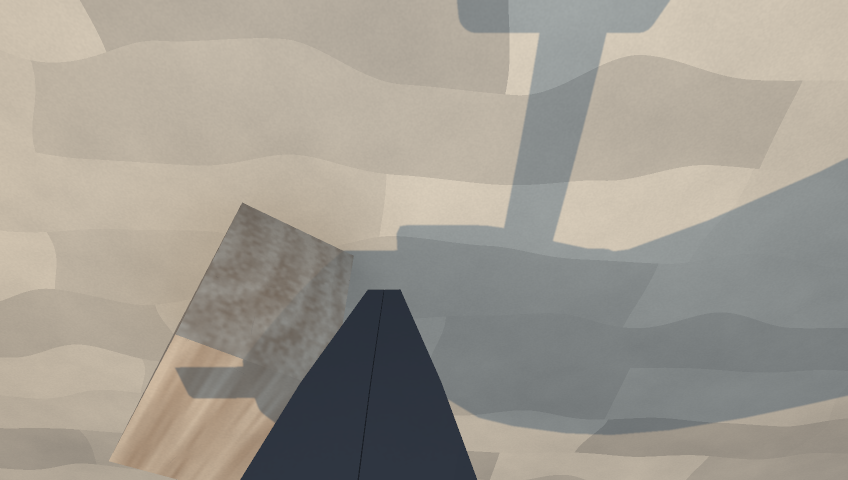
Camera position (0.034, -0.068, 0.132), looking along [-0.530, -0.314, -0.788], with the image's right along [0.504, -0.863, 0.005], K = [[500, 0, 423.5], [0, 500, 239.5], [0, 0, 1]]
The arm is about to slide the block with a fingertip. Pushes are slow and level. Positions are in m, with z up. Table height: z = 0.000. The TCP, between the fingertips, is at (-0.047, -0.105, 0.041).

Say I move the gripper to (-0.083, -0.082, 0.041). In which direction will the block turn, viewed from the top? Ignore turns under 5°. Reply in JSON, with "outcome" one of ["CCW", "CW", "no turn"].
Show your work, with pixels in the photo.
The push goes from (385, 295) to (252, 347).
In the photo, it goes mostly left.
The center of mass is at (239, 351). Projected to the push's height, it's at (226, 388).
The push's line passes above the center of mass.
Pushing left, above the center of mass, turns it counterclockwise.
Answer: {"outcome": "CCW"}

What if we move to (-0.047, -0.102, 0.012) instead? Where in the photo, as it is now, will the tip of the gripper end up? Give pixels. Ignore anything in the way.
(383, 224)
